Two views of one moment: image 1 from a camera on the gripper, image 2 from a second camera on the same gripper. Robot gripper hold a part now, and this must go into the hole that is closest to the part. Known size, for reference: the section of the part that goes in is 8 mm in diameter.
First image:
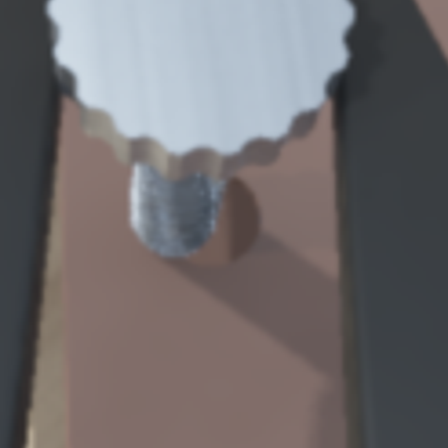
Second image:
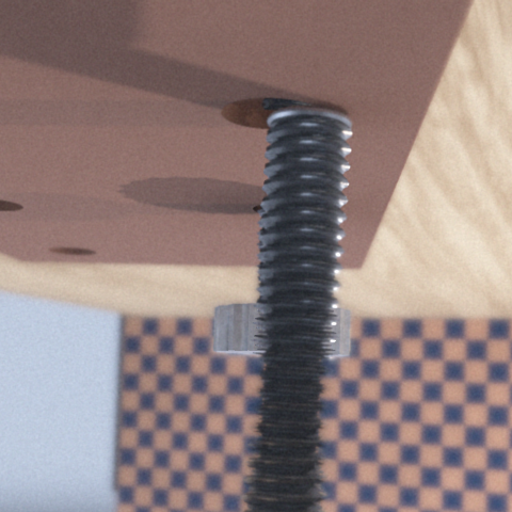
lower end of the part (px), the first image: (174, 217)
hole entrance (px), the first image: (212, 218)
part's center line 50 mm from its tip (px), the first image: (201, 26)
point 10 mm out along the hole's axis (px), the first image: (214, 189)
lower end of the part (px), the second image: (309, 118)
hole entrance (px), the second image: (271, 114)
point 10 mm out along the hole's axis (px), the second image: (267, 222)
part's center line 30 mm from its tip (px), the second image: (287, 449)
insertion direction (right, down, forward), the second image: [0.03, -1.00, 0.08]
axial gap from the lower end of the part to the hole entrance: 0.3 mm
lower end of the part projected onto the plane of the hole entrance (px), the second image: (309, 115)
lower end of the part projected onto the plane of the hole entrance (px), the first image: (174, 218)
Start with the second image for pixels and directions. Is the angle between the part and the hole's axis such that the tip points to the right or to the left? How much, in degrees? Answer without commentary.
right, 2.2°
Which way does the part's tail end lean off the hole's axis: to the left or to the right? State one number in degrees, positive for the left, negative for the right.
+2.2
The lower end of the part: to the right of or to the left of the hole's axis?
right
